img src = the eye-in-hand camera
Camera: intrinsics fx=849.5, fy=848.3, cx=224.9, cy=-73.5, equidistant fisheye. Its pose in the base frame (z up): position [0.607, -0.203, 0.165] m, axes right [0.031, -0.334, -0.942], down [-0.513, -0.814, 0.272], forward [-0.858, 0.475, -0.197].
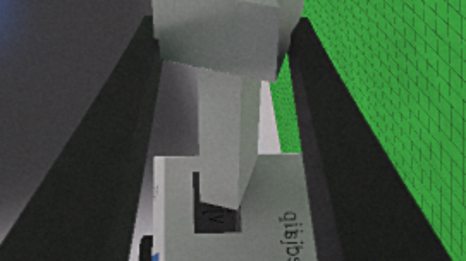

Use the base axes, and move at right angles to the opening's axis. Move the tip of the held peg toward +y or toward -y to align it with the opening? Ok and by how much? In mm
3 mm -y

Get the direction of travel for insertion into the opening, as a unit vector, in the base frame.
[-0.89, -0.43, 0.13]
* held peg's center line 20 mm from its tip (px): [230, 106]
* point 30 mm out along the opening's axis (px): [217, 82]

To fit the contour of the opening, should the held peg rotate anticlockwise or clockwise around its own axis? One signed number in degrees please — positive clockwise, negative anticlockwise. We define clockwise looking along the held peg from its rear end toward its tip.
-19.3

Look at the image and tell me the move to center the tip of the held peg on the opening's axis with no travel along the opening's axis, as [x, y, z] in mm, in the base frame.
[2.1, -3.1, 3.7]
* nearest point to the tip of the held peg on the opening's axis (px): [216, 200]
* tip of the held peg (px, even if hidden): [229, 181]
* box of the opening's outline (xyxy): [192, 170, 242, 233]

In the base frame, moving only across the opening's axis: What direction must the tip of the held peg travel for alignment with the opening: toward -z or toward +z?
+z

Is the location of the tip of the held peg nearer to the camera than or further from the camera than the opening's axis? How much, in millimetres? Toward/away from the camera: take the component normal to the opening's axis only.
5 mm further

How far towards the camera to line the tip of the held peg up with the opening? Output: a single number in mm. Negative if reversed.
+5
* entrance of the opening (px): [216, 201]
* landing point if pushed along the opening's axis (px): [229, 182]
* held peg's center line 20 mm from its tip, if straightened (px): [230, 106]

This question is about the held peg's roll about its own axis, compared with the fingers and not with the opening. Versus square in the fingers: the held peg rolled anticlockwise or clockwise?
clockwise

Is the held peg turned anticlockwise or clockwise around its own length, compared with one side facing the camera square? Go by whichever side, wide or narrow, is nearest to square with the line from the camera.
clockwise

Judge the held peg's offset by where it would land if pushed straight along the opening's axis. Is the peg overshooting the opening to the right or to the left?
right

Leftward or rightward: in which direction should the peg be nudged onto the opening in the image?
Leftward
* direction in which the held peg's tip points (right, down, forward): [-0.01, 0.85, 0.53]
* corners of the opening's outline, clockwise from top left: [192, 171], [237, 170], [242, 232], [194, 233]
